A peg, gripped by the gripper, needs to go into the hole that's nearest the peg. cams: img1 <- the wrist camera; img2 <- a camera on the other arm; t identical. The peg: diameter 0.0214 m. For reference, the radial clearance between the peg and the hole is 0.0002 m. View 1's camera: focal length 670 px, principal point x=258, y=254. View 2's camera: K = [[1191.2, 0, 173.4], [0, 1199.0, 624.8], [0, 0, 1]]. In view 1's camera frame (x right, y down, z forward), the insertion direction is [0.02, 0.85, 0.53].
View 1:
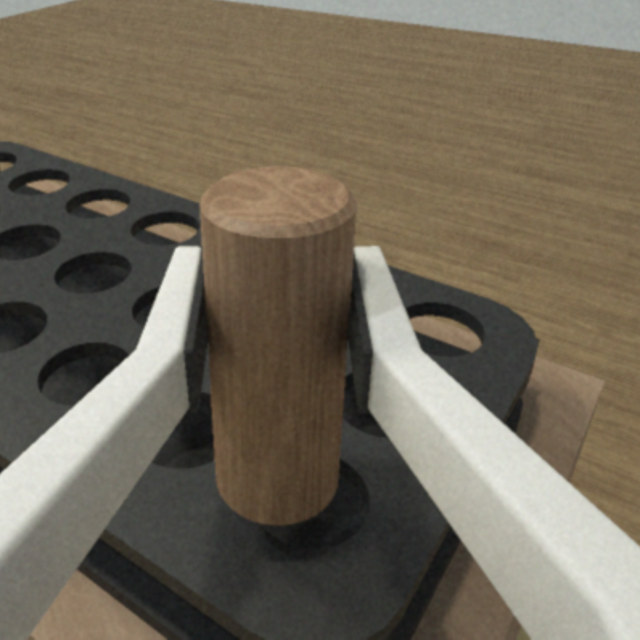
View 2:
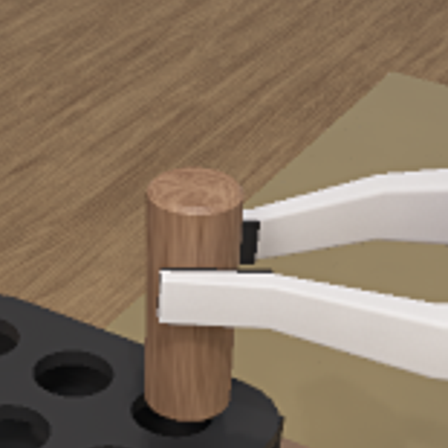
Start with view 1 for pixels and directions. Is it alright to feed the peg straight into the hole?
No. Swing the peg's upper end 2 degrees towards the camera, pivoting on its tip. Shift the peg 6.2 mm right and 2.9 mm away from the camera. Then push it straight in.
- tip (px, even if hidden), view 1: x=277, y=478
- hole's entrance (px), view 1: x=310, y=496
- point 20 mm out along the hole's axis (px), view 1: x=313, y=419
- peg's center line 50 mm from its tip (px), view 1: x=278, y=226
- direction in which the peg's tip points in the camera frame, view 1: [0.01, 0.87, 0.50]
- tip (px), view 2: x=187, y=399
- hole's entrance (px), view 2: x=172, y=411
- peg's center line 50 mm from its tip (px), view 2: x=194, y=209
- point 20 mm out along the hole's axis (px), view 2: x=177, y=344
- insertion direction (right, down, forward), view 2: [-0.06, 0.70, 0.71]
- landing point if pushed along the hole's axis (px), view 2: x=184, y=426
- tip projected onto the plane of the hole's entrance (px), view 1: x=277, y=508
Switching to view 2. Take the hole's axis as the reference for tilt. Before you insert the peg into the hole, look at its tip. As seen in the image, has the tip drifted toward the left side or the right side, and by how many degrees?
The right side, 2 degrees
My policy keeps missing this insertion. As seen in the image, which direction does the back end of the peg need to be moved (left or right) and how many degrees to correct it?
Right, 2 degrees
